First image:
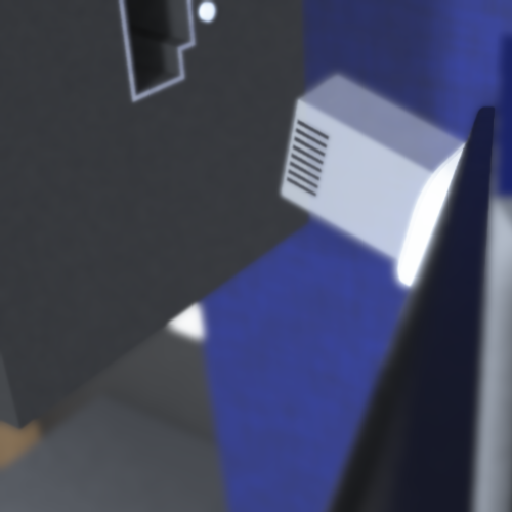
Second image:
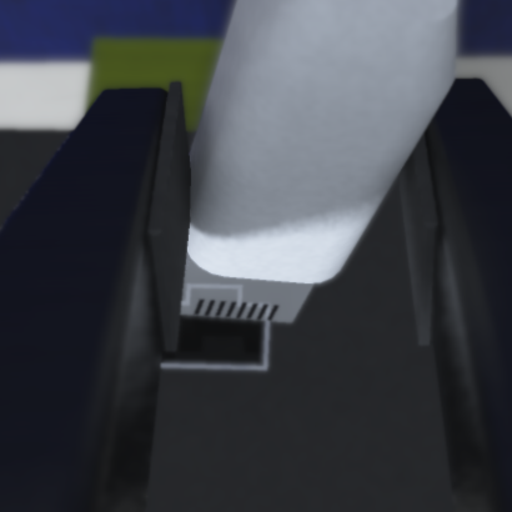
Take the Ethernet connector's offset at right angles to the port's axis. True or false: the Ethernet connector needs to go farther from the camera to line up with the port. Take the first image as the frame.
True
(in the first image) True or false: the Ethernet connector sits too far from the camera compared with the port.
False
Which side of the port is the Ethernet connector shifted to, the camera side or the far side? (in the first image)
The camera side, 1 mm.
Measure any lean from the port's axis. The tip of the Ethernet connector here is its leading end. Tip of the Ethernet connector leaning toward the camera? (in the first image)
Yes
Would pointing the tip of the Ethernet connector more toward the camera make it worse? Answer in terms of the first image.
Yes
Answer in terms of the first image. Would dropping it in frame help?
No
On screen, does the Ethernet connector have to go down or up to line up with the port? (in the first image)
Up
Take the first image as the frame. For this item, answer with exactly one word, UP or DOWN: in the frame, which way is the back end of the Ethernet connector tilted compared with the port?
DOWN
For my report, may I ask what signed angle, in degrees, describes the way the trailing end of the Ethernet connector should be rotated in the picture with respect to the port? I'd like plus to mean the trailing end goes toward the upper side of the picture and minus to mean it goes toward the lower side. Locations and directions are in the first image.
+12°
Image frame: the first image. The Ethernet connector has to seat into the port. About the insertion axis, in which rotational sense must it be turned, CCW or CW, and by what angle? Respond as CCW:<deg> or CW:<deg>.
CW:3
